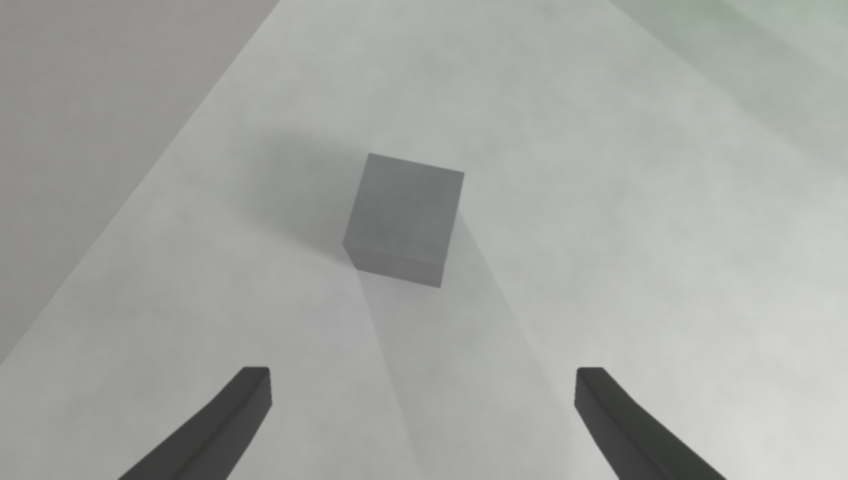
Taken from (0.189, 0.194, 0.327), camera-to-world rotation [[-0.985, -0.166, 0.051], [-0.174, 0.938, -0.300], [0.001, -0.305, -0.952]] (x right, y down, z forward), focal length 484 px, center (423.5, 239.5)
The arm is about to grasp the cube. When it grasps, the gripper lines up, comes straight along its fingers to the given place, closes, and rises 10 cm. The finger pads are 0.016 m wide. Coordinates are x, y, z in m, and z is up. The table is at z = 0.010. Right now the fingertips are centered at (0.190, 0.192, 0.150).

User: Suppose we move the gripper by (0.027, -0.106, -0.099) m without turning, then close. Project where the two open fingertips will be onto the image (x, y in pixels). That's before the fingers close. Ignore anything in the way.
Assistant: (323, 204) and (496, 204)

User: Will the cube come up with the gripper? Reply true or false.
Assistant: true

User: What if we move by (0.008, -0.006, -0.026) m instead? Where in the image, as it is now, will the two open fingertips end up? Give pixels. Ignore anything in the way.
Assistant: (275, 369) and (537, 370)

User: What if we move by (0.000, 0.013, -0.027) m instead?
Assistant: (282, 423) and (551, 423)

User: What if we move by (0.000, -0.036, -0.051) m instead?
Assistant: (324, 309) and (548, 310)

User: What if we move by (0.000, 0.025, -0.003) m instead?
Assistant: (254, 463) and (566, 464)
